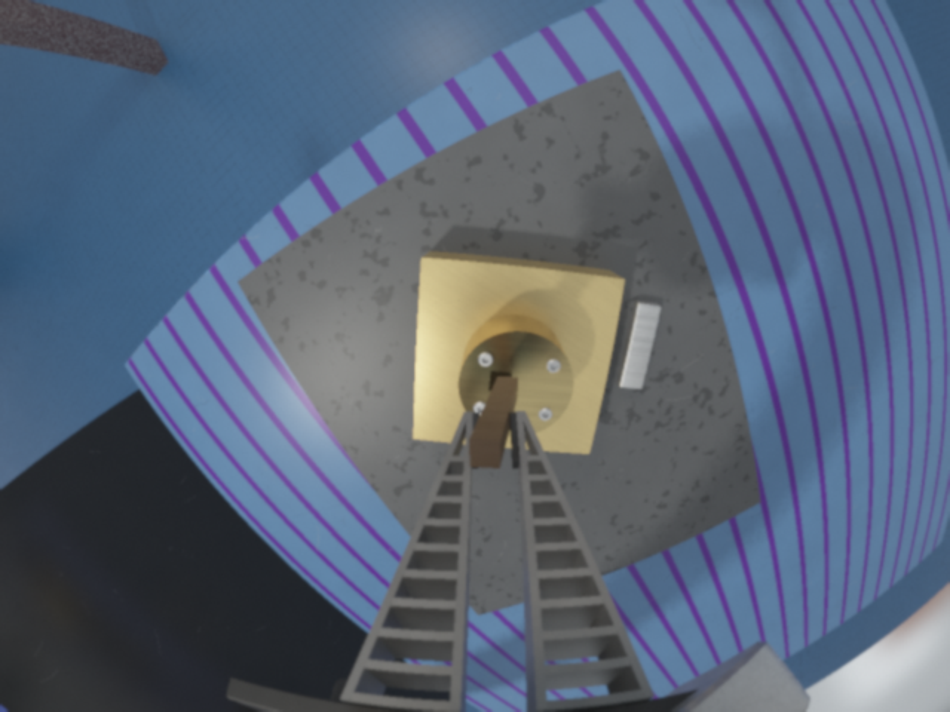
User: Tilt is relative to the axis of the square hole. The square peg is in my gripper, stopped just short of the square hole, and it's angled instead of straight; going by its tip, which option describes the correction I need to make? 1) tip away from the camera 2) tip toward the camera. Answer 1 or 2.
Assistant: 2
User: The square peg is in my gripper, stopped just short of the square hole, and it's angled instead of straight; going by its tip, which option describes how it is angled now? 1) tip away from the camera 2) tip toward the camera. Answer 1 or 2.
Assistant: 1
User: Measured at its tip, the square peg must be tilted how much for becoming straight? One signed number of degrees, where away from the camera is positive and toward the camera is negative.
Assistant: -9°
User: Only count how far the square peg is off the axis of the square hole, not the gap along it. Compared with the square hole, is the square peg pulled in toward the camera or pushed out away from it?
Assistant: Pulled in
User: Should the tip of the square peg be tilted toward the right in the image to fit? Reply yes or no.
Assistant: no
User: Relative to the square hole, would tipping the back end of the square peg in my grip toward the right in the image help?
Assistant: Yes
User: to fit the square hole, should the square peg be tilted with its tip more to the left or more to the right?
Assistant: left
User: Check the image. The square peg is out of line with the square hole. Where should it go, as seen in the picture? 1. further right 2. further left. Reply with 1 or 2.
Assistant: 2
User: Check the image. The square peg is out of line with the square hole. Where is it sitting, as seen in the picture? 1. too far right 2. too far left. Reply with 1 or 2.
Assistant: 1
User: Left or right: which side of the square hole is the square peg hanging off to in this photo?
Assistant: right
